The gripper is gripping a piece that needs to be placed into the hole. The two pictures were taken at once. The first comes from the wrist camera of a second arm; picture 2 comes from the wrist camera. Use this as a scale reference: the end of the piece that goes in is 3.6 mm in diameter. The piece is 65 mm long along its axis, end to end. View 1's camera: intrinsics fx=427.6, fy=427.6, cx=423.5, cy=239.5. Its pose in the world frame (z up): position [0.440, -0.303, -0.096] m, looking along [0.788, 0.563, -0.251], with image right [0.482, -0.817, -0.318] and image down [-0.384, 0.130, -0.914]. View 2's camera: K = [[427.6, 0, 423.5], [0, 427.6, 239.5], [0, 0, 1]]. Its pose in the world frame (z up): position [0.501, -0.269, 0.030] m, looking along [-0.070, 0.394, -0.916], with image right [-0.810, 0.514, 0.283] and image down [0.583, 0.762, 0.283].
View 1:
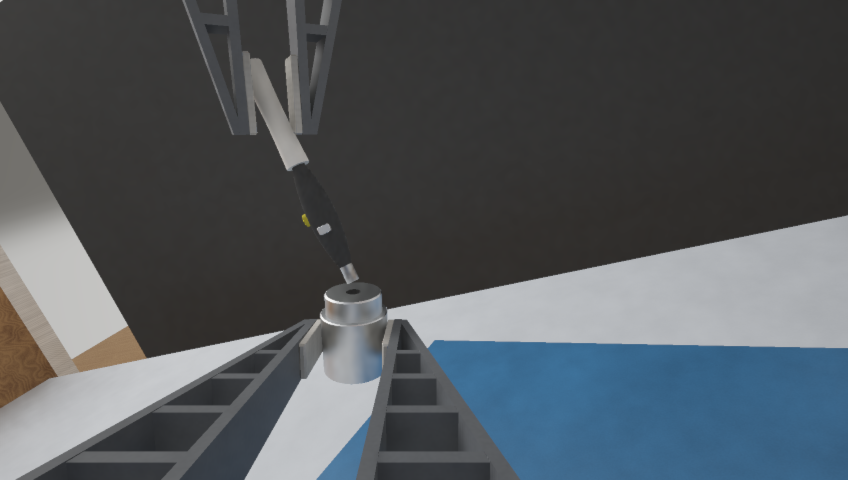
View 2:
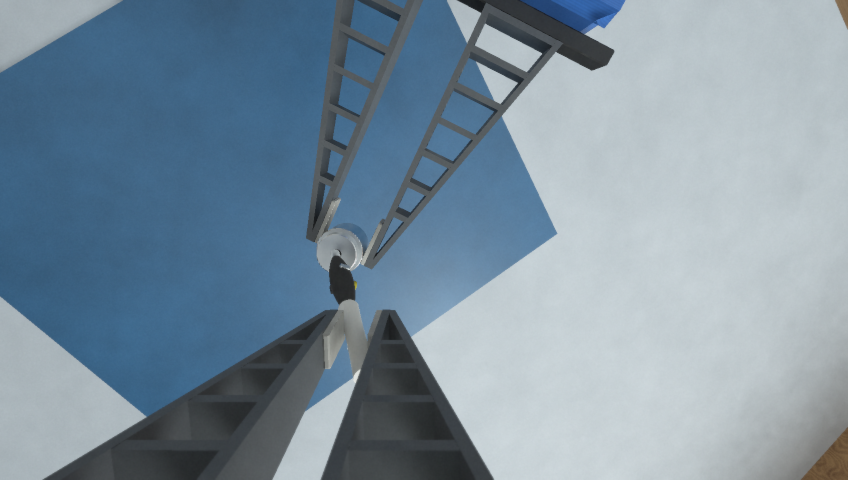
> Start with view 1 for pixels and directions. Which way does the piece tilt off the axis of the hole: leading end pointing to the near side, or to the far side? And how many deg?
near side, 14°
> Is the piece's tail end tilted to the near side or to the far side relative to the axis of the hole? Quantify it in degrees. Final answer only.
far side, 14°
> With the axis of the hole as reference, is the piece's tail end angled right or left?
left
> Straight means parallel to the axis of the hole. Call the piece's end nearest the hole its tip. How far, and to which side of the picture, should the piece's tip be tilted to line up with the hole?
23° to the left
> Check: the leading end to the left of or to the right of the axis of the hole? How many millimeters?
right, 0.1 mm
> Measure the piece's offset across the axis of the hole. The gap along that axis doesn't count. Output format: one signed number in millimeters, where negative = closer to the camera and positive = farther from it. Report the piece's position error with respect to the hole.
-1.2
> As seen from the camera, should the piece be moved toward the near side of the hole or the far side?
far
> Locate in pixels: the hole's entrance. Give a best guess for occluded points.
(353, 291)
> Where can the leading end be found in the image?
(353, 281)
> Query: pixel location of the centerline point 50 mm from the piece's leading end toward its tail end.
(275, 117)
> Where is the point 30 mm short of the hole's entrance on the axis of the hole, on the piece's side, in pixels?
(348, 187)
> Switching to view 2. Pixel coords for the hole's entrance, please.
(336, 254)
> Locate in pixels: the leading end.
(334, 253)
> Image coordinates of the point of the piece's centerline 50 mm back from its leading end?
(355, 337)
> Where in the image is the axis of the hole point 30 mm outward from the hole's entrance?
(316, 272)
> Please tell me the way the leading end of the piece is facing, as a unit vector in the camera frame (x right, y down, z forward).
[-0.30, -0.47, 0.83]
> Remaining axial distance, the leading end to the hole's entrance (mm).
3.7 mm
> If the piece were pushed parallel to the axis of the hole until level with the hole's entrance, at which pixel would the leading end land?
(336, 251)
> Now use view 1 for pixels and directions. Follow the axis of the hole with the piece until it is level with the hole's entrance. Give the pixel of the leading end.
(353, 293)
